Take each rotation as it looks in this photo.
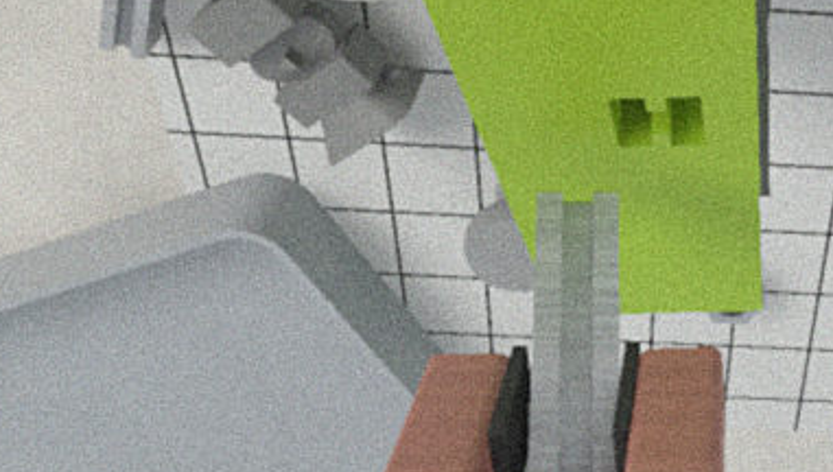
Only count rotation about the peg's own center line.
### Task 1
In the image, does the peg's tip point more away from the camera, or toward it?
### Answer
Away
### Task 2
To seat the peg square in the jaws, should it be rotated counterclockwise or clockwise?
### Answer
Counterclockwise
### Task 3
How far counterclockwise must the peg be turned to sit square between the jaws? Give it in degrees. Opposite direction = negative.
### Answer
11
